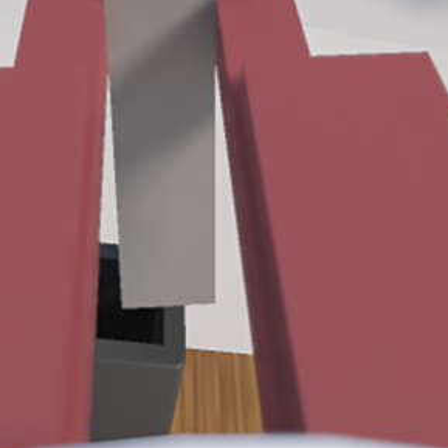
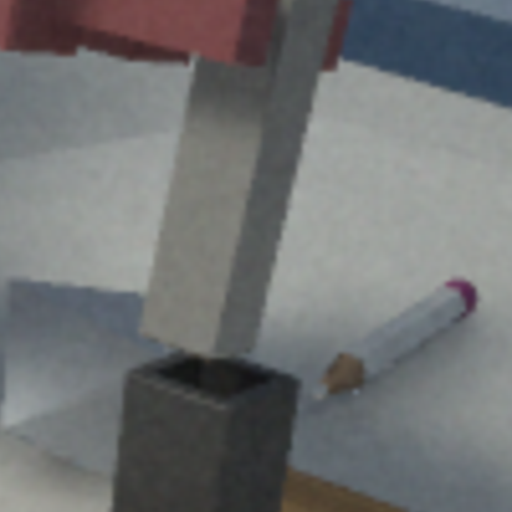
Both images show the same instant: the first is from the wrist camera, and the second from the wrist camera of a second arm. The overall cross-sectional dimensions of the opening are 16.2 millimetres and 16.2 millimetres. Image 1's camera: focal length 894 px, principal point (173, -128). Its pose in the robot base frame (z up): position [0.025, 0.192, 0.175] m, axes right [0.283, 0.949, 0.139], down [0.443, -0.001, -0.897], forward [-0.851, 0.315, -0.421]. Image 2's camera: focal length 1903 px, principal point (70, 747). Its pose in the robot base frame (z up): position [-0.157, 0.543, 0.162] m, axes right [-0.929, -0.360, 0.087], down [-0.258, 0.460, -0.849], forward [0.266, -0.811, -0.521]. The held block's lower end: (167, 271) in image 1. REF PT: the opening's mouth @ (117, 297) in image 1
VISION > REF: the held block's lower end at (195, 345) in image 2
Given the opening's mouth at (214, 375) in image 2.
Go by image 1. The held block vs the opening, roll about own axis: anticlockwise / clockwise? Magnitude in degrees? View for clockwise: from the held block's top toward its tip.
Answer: Anticlockwise, 2 degrees
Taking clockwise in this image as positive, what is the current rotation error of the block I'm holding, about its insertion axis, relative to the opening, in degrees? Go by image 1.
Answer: -2°
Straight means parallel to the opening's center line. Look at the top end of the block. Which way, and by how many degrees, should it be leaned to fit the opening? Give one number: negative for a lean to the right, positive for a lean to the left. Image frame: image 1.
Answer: -9°
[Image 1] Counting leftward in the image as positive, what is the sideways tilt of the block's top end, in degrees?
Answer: 9°
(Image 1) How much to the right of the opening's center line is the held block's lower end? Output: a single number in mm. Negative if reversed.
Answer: +7.6
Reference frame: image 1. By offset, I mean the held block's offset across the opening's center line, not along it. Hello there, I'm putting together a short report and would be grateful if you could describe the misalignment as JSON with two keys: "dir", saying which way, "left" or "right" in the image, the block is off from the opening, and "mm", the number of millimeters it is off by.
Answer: {"dir": "right", "mm": 7.6}
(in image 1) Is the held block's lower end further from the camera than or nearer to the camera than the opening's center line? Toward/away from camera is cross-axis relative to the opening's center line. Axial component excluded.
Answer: Further
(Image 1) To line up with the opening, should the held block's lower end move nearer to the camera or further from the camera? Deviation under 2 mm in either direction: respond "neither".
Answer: neither
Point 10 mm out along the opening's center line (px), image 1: (124, 255)
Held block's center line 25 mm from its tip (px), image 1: (164, 154)
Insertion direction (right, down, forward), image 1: [-0.14, 0.90, 0.42]
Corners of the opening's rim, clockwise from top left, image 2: (150, 372), (202, 352), (277, 377), (226, 399)
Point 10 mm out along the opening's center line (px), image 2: (221, 320)
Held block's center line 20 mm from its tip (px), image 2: (222, 228)
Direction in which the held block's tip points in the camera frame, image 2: [-0.19, 0.89, 0.41]
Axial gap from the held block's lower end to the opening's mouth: 7.2 mm
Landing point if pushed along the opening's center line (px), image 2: (190, 385)
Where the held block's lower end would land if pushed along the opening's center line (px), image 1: (162, 301)
